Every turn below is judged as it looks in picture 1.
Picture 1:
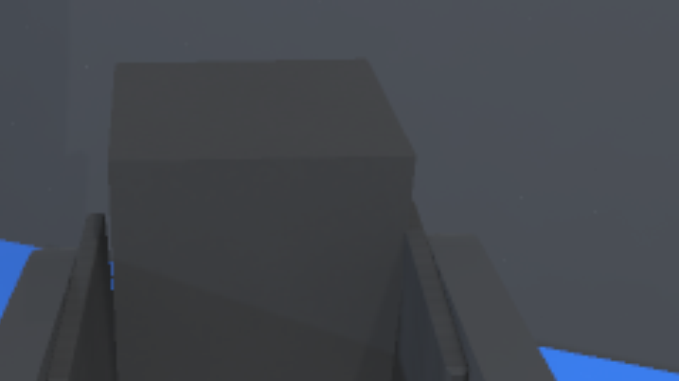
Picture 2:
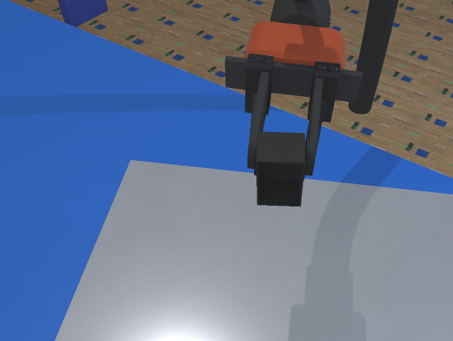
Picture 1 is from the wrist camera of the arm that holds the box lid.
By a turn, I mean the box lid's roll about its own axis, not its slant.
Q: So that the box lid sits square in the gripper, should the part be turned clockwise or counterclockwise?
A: Counterclockwise
